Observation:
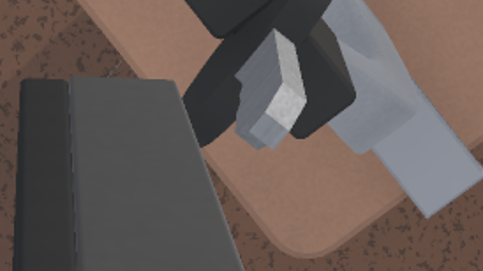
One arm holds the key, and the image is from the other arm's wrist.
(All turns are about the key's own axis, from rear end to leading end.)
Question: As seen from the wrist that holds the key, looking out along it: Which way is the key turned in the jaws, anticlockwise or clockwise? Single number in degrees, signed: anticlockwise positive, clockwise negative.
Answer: -13

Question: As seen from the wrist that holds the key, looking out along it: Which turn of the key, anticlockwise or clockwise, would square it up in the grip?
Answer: Anticlockwise
